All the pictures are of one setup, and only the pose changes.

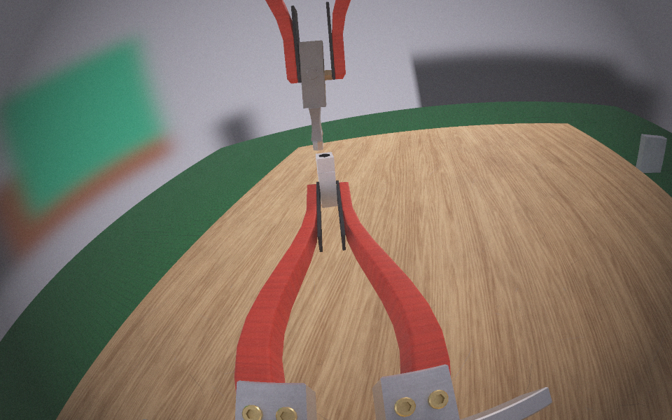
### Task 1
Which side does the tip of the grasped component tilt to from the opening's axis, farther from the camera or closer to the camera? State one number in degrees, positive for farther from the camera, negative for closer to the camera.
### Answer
-1
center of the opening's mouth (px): (324, 155)

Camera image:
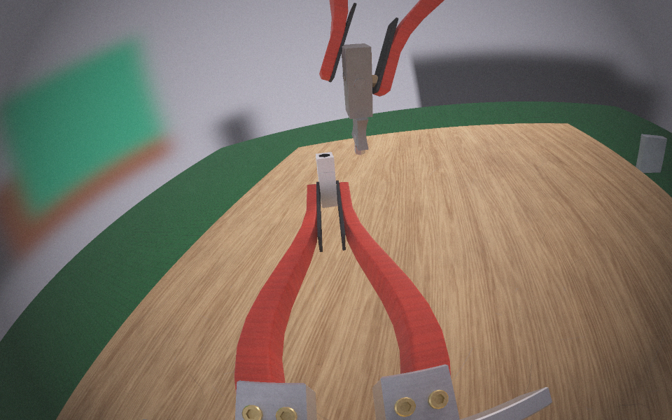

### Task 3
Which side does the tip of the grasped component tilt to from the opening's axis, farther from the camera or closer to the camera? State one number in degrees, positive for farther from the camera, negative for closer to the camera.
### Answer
+15
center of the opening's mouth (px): (324, 155)

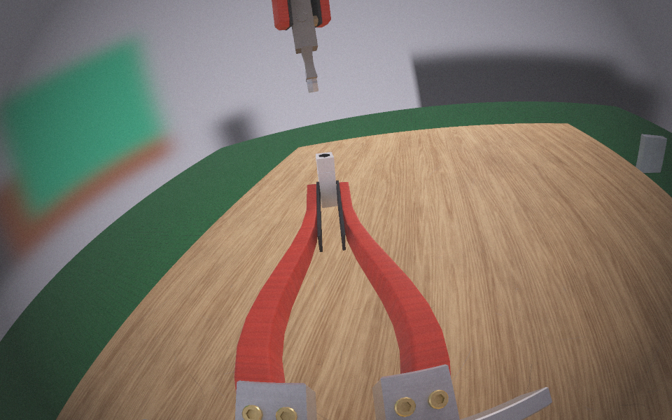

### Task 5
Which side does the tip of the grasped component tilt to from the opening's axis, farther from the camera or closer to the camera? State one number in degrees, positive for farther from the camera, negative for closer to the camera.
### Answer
-6
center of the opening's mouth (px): (324, 155)

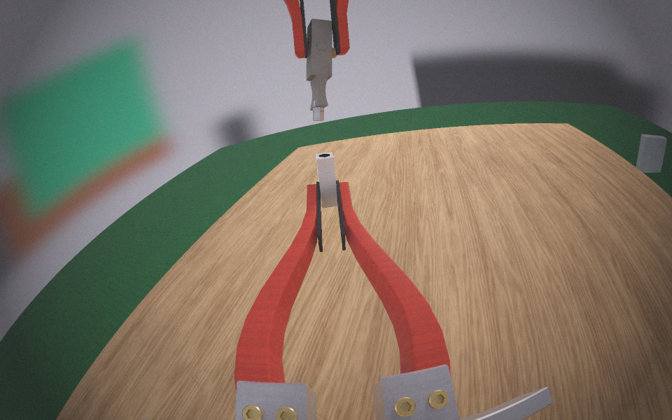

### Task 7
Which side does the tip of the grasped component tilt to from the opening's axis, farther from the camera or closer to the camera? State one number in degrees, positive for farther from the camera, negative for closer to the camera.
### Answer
-16
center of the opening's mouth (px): (324, 155)
